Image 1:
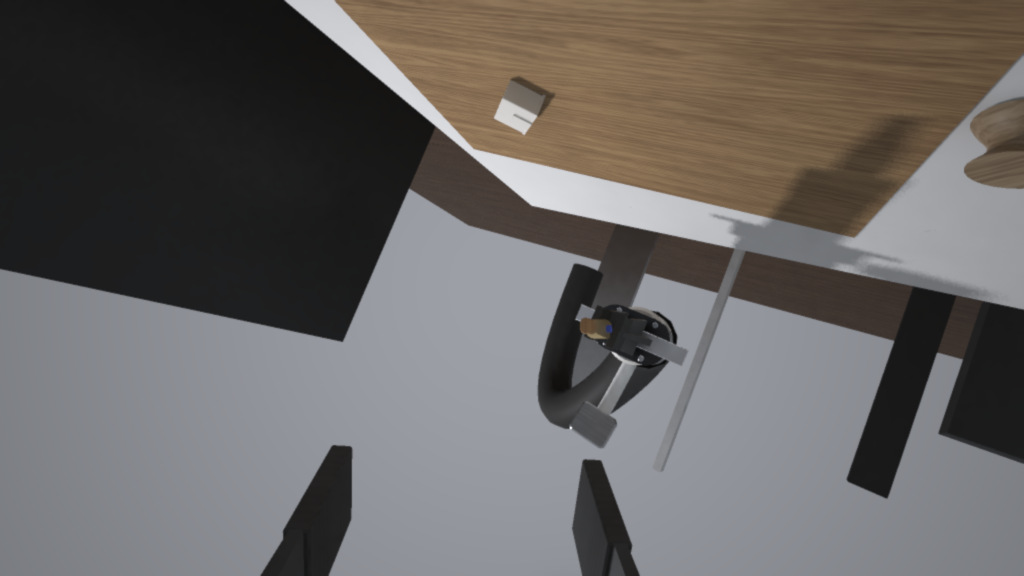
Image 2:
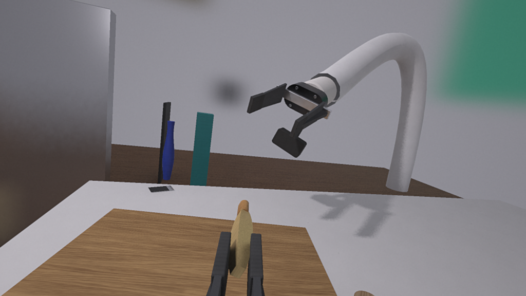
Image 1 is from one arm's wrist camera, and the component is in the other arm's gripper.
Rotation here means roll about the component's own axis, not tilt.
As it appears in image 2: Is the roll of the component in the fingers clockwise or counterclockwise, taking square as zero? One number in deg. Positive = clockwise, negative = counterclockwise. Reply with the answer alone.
25

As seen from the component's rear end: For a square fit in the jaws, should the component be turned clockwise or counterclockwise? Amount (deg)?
counterclockwise, 25°

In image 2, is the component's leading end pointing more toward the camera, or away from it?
away

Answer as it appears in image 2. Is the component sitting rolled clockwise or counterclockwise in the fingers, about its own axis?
clockwise

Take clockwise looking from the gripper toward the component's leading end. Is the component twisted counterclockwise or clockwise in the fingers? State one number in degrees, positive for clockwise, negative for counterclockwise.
25
